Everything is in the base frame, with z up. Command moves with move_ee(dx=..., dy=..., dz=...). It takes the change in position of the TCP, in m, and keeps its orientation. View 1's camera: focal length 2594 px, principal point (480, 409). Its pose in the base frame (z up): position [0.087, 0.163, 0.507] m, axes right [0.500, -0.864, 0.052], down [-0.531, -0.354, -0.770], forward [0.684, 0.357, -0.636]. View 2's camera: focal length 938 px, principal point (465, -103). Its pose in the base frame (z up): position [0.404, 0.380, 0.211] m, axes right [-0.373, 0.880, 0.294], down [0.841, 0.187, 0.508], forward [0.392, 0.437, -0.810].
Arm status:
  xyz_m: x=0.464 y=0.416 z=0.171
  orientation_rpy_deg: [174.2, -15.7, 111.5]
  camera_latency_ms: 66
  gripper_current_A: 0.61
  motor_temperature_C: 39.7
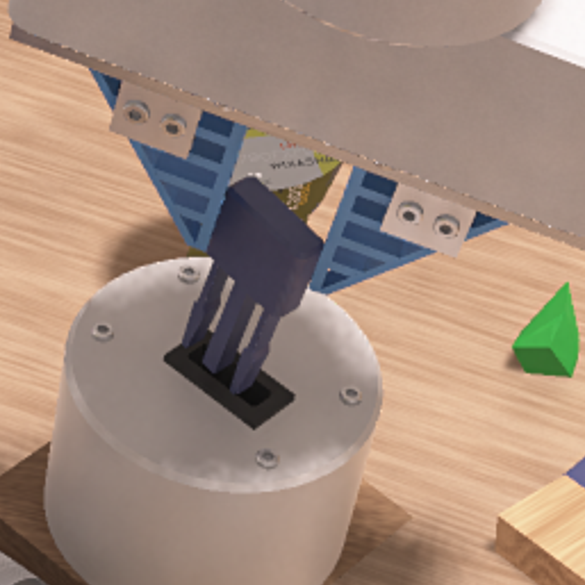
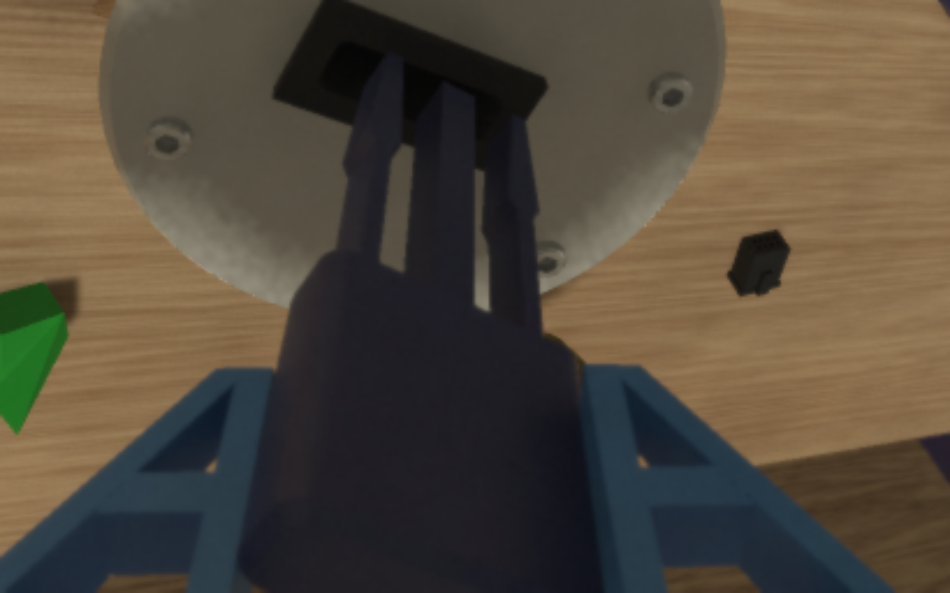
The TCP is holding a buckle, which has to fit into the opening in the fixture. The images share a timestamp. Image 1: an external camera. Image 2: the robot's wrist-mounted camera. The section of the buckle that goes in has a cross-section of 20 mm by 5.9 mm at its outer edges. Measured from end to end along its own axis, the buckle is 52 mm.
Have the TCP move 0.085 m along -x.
move_ee(dx=-0.085, dy=0.000, dz=0.000)
